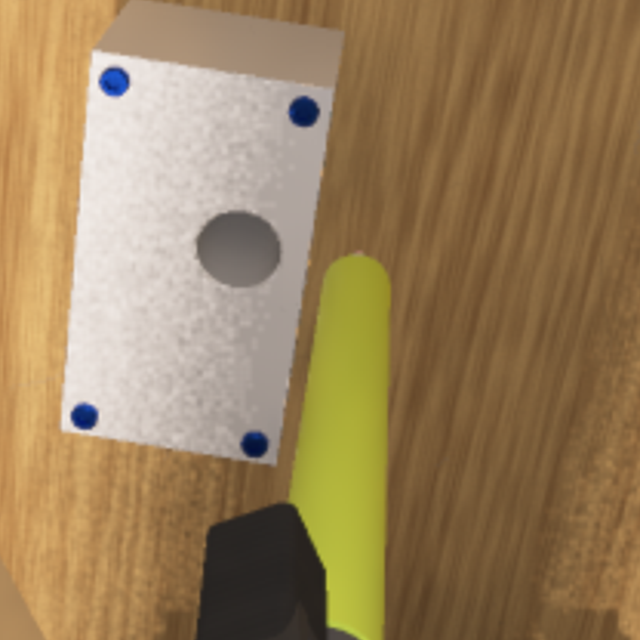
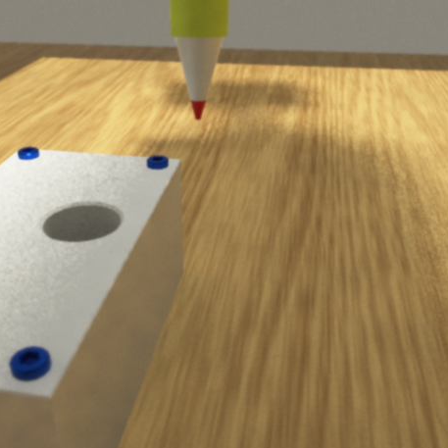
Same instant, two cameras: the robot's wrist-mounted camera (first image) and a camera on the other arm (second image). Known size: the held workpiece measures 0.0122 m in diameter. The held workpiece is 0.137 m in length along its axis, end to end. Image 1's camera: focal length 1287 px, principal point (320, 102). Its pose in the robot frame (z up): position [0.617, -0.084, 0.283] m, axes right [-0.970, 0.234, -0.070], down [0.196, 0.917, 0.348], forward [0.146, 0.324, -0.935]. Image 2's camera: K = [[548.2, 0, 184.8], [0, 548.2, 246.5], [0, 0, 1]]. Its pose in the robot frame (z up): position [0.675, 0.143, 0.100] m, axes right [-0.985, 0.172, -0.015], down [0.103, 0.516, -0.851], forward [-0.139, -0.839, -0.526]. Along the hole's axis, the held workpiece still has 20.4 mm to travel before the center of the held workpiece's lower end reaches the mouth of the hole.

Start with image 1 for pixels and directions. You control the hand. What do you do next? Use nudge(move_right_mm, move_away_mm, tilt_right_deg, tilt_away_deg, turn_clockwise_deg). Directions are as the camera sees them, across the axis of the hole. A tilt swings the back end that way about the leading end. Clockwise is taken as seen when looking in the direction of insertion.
nudge(-24.2, 15.5, 1, 7, 0)
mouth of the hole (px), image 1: (238, 251)
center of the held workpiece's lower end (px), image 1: (359, 253)
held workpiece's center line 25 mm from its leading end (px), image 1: (355, 302)
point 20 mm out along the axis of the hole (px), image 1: (225, 298)
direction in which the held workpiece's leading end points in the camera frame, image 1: [0.06, -0.23, 0.97]
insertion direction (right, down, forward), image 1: [0.07, -0.35, 0.93]
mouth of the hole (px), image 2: (81, 220)
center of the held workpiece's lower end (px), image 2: (198, 119)
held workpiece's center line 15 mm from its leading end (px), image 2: (198, 49)
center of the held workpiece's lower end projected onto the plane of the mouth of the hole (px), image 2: (198, 200)
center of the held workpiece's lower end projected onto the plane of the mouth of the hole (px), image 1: (363, 208)

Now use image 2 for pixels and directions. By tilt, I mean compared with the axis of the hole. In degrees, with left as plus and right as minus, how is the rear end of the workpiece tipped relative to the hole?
-2°
